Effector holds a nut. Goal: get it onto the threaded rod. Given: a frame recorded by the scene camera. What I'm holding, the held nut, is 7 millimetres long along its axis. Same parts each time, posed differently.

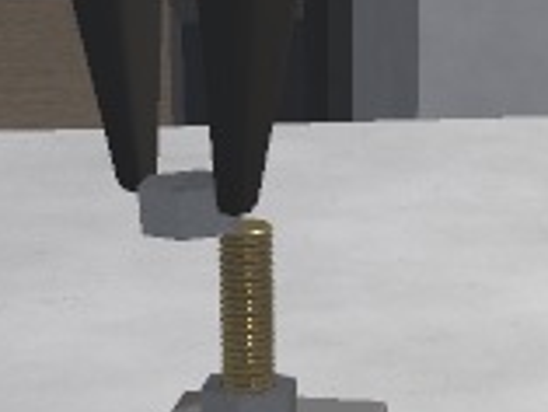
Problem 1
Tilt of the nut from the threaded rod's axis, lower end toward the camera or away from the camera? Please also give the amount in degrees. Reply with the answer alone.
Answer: 2 degrees toward
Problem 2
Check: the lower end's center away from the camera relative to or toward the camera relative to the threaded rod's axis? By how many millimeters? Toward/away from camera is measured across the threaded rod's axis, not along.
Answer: 6.8 mm toward

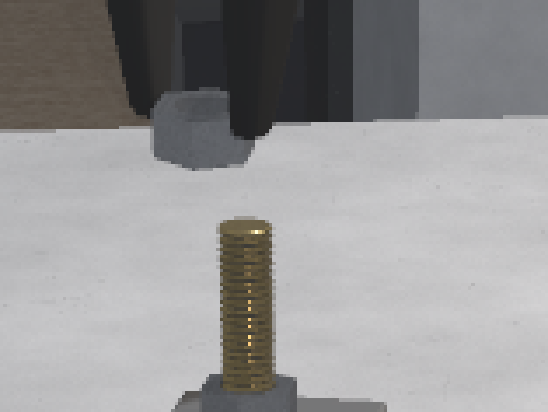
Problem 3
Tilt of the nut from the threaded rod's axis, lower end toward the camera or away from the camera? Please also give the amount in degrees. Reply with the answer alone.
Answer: 6 degrees away
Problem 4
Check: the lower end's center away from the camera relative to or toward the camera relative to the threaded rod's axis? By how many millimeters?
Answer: 4.6 mm toward

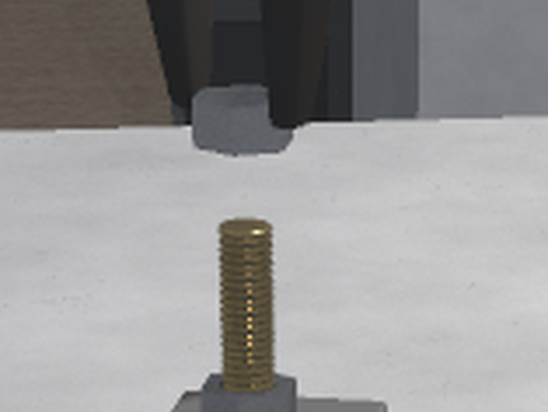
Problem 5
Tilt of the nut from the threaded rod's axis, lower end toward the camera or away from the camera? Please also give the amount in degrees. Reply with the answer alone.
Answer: 0 degrees
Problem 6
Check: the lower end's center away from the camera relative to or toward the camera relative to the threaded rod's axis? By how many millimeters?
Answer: 0.0 mm

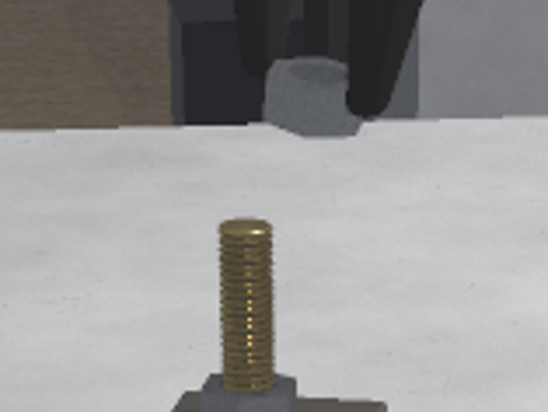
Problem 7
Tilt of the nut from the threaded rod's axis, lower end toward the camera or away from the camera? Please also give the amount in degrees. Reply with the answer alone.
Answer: 6 degrees away
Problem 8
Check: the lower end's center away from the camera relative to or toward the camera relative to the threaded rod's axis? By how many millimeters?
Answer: 8.7 mm toward
